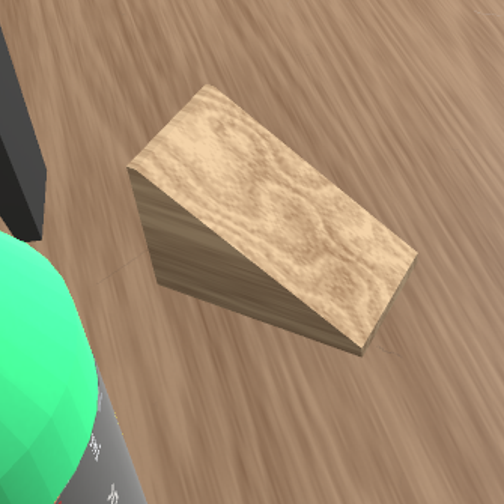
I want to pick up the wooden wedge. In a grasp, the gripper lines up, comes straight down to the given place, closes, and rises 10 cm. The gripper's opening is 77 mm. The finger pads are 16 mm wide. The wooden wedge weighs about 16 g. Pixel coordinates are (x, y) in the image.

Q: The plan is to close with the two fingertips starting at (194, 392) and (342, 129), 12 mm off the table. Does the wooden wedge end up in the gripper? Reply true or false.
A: true
